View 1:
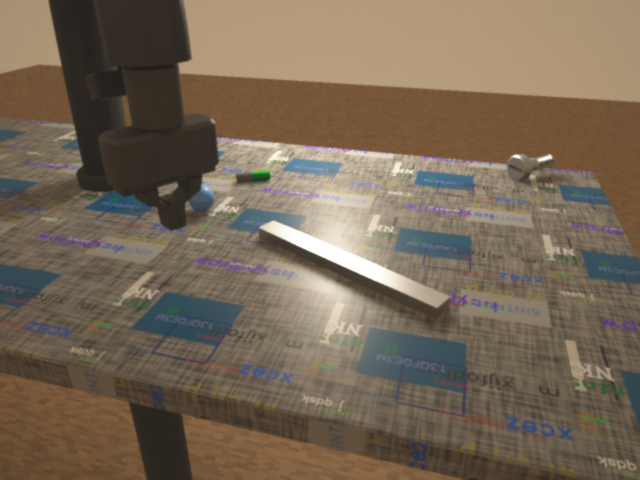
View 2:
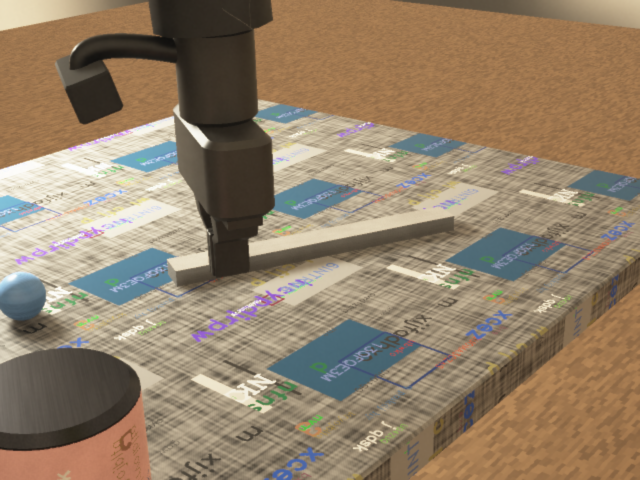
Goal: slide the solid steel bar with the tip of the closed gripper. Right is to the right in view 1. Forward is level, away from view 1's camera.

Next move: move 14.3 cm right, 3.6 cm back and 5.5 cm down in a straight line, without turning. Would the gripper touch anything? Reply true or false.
false
